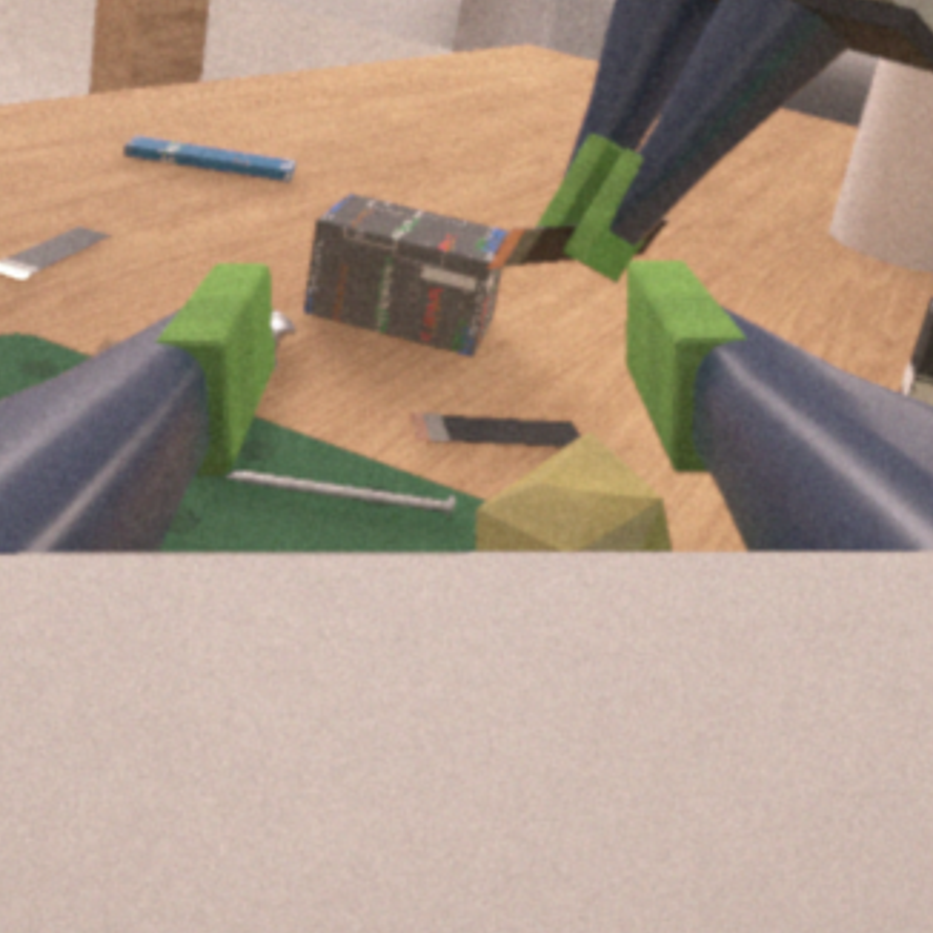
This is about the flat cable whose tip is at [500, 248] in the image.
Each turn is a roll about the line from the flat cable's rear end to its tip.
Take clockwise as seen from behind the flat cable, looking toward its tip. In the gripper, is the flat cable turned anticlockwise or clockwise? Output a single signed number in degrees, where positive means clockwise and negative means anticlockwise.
-27
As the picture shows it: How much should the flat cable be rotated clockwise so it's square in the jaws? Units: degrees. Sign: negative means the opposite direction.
-27
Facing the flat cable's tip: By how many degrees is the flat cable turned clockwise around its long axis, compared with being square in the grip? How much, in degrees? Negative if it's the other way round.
27
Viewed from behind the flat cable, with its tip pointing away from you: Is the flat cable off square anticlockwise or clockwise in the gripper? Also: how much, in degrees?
Anticlockwise, 27°
